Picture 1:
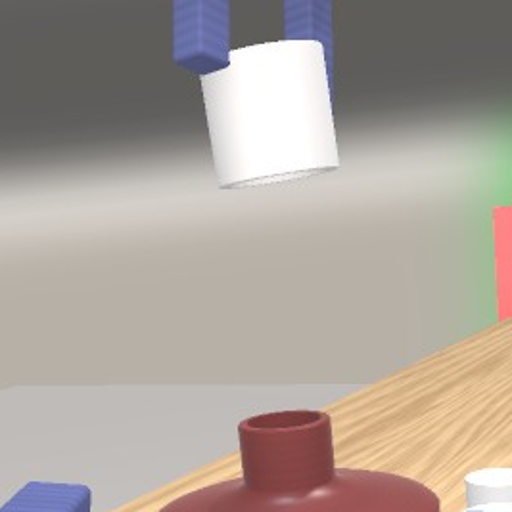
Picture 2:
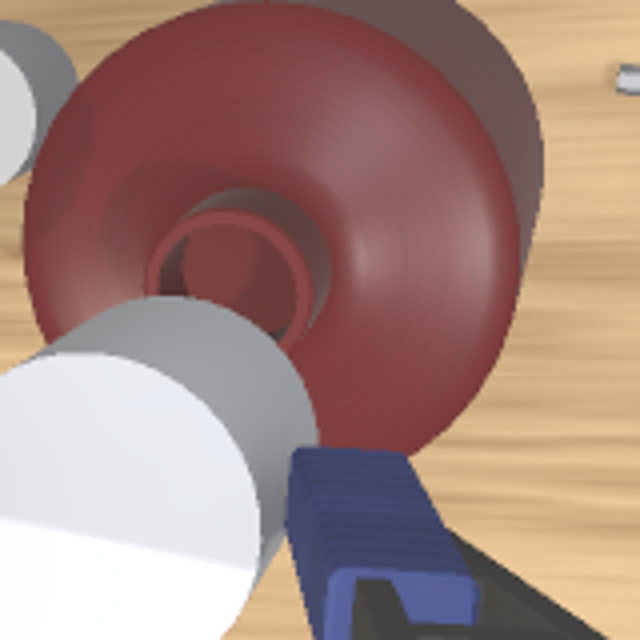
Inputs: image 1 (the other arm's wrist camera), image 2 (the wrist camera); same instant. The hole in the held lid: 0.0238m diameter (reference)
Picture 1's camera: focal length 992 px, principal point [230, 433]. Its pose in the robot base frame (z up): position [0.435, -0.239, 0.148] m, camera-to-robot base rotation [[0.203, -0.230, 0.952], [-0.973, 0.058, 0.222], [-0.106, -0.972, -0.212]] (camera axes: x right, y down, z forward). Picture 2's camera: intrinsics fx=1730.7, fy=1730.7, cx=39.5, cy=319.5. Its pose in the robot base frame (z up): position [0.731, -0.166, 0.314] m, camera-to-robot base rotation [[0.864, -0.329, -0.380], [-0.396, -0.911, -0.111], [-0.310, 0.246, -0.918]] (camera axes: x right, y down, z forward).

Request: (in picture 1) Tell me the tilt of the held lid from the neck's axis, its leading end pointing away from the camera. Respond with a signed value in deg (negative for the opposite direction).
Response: -2
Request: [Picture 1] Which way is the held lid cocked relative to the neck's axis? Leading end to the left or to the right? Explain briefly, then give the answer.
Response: Leading end at [278, 178]
20 mm back along its center line: [265, 91]
If it were straight, that would be at [270, 90]
The difference has a component of 5.0 px to the left
At about 4.33 px/mm, that's 5.0 / 4.33 = 1.2 mm
Its tail end leans asin(1.2 / 20) = 3° that way, so its leading end points to the right
=> right
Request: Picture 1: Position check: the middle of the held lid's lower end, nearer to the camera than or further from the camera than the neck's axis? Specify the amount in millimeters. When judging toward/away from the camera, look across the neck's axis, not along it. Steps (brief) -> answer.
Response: Picture 1: leading end at [278, 178], neck at [283, 419]
Picture 2: leading end at [173, 438], neck at [226, 293]
Let g be the gap along the axis, d the offset away from picture 1's camera, and s the offset to the right in picture 1
s ≈ 4.3 mm
In picture 1 it looks 56.9 mm out along the axis: 0.98 g + 0.2 d = 56.9
In picture 2 it looks 14.1 mm out along the axis: 0.31 g - 0.91 d + 0.28 s = 14.1
Solving: g = 57.0 mm, d = 5.2 mm
=> 5.2 mm further
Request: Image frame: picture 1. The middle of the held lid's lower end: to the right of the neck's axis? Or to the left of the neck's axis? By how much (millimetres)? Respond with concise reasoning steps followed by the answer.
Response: Leading end at [278, 178], neck at [283, 419]
Gap along the axis ≈ 57.0 mm
Pushed straight on, it lands at [300, 413]
Its miss has a component of 17.6 px to the right
Scale that way ≈ 4.08 px/mm
Offset = 17.6 / 4.08 = 4.3 mm
=> 4.3 mm right
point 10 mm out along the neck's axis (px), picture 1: [279, 379]
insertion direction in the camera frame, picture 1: [0.11, 0.97, 0.21]
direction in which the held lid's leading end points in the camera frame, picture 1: [0.16, 0.97, 0.18]
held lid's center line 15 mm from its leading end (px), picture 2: [132, 479]
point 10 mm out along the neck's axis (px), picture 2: [209, 312]
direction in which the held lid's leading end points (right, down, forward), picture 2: [0.32, -0.18, 0.93]
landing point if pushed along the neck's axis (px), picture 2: [279, 301]
